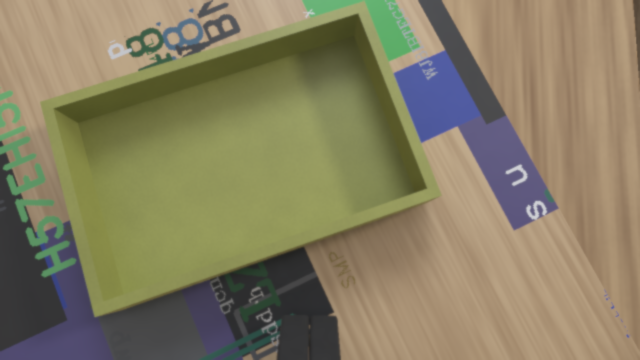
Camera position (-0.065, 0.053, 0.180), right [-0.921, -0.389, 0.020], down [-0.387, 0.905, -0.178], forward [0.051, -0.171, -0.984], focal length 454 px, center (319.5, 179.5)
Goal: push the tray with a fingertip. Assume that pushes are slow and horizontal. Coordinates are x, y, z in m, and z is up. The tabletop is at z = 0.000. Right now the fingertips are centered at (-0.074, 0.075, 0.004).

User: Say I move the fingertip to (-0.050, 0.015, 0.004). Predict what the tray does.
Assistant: It slides, and turns counterclockwise by about 25° (seen from above).

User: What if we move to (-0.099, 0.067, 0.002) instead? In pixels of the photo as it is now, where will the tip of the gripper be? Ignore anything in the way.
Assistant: (377, 332)

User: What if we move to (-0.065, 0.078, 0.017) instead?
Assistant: (281, 329)

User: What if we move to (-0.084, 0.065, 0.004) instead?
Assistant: (343, 312)
